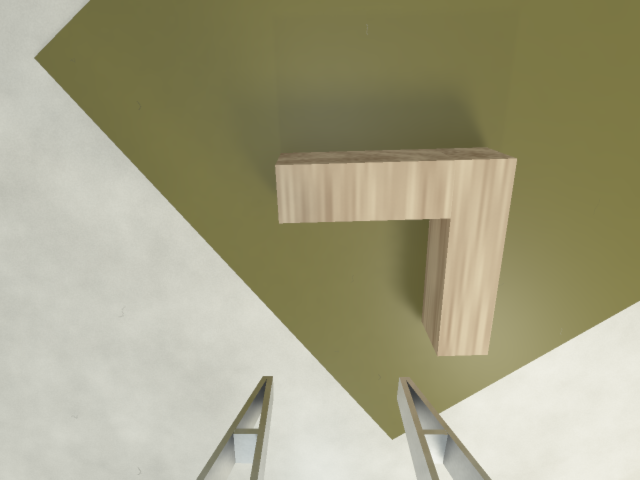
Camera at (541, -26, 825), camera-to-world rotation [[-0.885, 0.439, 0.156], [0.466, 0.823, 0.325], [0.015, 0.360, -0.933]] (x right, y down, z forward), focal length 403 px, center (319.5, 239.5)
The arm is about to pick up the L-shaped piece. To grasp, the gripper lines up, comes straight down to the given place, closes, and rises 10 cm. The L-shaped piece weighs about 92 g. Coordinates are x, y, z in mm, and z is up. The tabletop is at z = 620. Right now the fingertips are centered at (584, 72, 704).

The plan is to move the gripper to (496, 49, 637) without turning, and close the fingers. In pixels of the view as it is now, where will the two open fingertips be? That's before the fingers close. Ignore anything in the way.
(422, 185) and (519, 186)

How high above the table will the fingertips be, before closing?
17 mm

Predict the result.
A finger hits the L-shaped piece on the way in.

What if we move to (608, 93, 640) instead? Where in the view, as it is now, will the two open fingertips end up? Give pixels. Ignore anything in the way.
(265, 349) and (351, 349)

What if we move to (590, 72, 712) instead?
(256, 408) and (386, 409)
